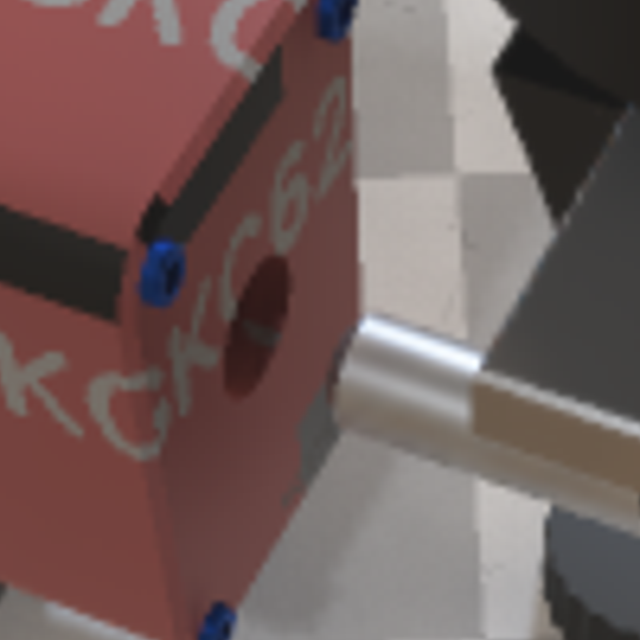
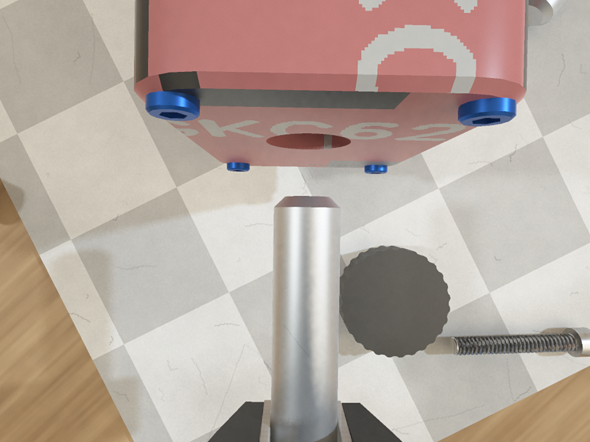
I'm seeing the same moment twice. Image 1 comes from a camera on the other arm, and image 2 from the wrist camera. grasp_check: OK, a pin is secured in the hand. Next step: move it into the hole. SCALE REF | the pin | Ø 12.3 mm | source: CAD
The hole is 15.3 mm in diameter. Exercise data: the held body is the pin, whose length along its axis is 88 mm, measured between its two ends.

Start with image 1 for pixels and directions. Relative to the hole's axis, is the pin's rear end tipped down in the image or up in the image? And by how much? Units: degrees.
0.0 degrees

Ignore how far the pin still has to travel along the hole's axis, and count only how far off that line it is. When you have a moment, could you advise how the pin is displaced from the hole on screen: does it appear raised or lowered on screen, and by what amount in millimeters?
Lowered, 0.6 mm

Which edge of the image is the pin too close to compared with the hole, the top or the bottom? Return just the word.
bottom

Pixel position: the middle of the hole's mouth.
[257, 327]

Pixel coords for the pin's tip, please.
[343, 364]

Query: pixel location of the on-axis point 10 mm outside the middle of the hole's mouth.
[343, 358]

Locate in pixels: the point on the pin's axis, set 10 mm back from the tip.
[430, 395]

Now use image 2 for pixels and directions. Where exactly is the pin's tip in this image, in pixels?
[307, 196]

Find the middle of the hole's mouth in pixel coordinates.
[308, 142]

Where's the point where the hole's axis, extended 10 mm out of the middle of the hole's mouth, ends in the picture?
[307, 197]

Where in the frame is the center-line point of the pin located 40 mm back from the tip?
[304, 412]

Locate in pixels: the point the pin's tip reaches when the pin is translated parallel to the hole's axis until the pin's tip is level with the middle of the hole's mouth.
[308, 143]

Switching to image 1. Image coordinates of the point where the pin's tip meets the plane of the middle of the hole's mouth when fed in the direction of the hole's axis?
[258, 334]
